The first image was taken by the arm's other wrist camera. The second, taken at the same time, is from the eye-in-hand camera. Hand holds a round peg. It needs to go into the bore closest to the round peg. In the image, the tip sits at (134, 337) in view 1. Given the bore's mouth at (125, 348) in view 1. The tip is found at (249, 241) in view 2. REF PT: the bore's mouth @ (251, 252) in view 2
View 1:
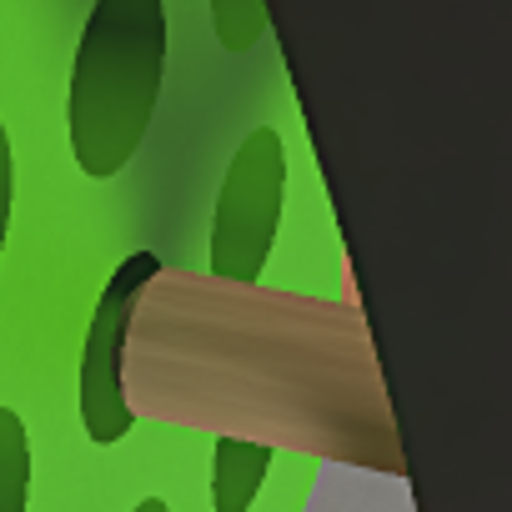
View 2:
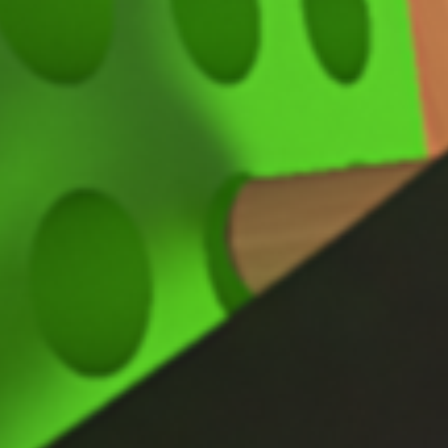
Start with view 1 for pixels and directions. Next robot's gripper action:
It's lined up and straight, so slide it straight in.

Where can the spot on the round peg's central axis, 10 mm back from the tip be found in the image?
(263, 365)

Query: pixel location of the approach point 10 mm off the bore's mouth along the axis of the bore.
(254, 377)

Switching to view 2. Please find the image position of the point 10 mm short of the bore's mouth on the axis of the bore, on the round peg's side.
(362, 241)

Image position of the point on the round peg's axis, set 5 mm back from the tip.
(304, 234)

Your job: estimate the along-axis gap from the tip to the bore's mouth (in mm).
0.2

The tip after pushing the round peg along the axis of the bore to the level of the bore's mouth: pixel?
(247, 241)

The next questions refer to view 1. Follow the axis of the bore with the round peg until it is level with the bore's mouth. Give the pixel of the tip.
(131, 336)

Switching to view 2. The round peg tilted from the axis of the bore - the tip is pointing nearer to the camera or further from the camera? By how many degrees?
0°
